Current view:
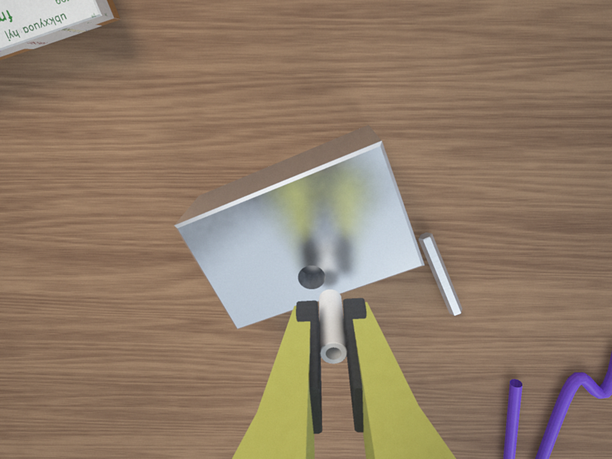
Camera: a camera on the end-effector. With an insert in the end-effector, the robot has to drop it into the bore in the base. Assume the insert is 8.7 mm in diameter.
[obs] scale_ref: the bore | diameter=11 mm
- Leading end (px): (330, 298)
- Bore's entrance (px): (311, 277)
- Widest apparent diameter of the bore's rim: 27 px
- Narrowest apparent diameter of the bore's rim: 24 px
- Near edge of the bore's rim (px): (311, 265)
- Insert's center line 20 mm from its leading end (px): (332, 332)
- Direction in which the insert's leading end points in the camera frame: [0.03, -0.40, 0.92]
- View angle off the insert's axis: 34 deg
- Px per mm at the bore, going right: 2.5
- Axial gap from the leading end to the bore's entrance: 8 mm
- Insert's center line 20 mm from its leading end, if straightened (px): (332, 332)
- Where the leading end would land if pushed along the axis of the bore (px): (329, 288)

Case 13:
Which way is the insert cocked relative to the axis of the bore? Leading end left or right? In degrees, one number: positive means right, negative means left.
0

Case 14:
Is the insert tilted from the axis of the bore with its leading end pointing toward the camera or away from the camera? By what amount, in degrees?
0 deg

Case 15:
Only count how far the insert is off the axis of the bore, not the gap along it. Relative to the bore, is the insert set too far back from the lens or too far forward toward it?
Too far back from the lens, 5 mm.

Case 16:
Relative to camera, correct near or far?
Near
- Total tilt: 0 deg
